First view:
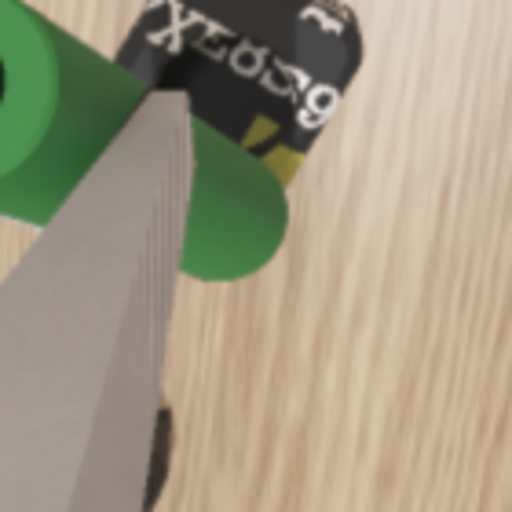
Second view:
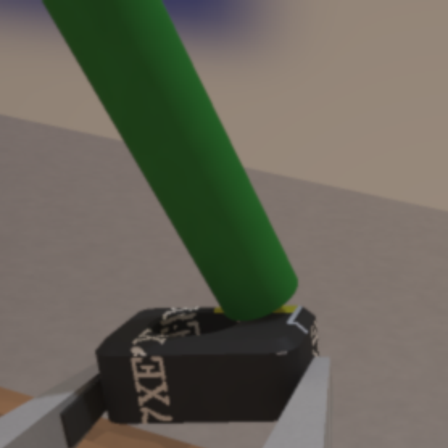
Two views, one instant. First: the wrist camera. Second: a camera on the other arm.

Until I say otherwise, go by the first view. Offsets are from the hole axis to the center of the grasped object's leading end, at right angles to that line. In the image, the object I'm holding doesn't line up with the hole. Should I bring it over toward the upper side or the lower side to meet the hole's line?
upper
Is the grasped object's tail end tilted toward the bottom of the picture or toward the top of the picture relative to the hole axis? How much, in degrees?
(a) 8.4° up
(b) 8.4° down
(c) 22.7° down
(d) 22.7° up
d
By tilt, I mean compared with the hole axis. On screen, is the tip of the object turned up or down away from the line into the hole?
down
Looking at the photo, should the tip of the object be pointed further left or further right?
It should be pointed further left.
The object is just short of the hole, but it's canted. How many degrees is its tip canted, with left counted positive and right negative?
-9.7°
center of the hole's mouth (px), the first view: (225,103)
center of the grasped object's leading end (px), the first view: (222,215)
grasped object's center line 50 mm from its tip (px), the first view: (125,168)
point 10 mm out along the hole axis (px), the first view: (223,119)
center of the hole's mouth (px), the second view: (195,321)
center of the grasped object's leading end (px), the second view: (260,294)
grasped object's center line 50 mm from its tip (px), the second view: (151,91)
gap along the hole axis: 4 mm
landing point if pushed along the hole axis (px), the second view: (262,311)
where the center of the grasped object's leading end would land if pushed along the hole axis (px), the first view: (223,207)
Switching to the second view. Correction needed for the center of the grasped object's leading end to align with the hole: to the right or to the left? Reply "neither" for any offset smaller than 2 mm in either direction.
left
